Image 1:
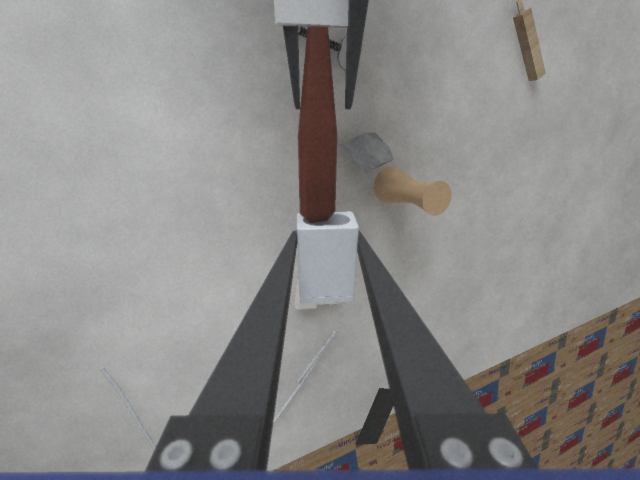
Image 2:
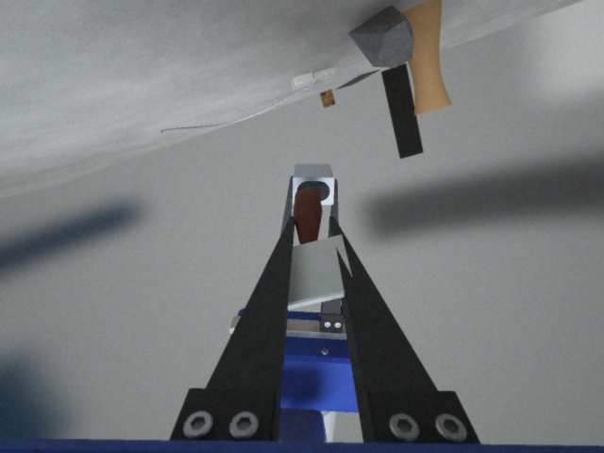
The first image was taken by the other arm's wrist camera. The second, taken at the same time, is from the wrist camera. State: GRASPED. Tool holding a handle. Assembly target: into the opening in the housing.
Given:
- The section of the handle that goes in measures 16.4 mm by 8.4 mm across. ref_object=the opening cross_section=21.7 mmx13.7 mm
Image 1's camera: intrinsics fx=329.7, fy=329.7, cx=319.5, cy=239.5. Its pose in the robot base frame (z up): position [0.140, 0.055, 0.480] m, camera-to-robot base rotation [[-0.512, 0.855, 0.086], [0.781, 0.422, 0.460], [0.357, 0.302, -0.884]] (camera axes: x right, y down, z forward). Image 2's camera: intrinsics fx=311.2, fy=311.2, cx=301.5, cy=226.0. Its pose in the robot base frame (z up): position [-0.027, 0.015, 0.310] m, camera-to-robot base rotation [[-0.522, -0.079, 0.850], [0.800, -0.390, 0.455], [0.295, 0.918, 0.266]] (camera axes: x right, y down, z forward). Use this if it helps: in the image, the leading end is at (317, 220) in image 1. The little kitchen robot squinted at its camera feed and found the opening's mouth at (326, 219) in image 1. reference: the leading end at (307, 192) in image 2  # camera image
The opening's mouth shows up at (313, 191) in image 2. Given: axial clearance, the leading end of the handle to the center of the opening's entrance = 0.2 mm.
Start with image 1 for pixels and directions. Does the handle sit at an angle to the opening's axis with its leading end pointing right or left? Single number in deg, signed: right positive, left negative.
0

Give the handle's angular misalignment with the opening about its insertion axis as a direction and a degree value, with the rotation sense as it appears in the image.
anticlockwise 16 deg

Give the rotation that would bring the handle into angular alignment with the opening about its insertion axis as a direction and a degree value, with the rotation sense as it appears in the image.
clockwise 16 deg

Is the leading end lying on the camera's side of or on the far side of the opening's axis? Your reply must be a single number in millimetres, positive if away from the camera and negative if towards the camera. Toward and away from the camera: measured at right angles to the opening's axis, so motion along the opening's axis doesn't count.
-1.0

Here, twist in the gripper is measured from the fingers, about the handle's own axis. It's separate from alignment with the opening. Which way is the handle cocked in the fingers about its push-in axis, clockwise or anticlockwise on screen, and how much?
anticlockwise, 16°

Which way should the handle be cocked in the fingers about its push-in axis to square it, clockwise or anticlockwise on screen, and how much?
clockwise, 16°
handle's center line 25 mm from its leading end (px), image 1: (317, 165)
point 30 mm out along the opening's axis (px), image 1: (327, 152)
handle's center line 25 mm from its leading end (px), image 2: (307, 205)
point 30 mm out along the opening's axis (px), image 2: (314, 207)
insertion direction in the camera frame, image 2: [0.01, -0.40, 0.92]
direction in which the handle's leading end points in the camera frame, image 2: [0.01, -0.41, 0.91]
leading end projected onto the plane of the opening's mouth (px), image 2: (307, 192)
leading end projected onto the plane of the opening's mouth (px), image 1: (317, 220)
